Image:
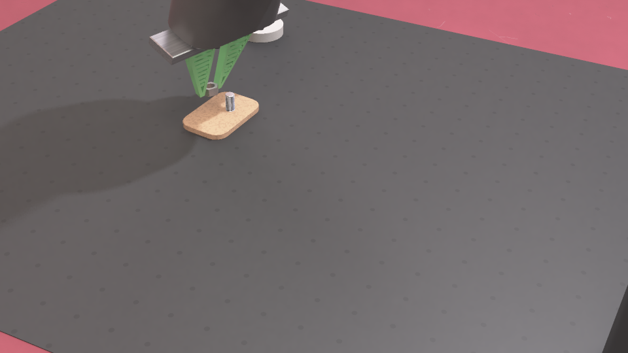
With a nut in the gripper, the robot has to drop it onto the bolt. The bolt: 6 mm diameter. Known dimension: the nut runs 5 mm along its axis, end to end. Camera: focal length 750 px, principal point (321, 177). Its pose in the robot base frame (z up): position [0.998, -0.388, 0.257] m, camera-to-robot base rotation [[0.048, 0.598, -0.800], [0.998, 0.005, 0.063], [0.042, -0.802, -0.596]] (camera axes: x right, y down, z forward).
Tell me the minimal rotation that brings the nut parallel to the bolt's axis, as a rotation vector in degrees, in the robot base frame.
[-3, 4, 0]
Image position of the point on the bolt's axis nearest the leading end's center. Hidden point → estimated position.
(229, 93)
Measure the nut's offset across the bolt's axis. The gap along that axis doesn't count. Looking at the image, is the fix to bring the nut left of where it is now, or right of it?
The fix is to bring it right.
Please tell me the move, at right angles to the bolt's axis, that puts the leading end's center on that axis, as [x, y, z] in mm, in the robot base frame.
[-0.1, 11.9, 0.0]
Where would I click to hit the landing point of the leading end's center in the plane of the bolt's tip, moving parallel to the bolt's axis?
(210, 94)
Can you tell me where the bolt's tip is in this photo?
(229, 94)
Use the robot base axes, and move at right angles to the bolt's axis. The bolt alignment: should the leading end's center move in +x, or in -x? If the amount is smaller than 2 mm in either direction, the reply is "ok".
ok
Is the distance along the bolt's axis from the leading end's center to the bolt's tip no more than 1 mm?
yes
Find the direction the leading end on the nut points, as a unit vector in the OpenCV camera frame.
[0.02, 0.84, 0.54]
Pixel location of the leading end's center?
(210, 93)
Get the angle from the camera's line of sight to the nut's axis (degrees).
64°
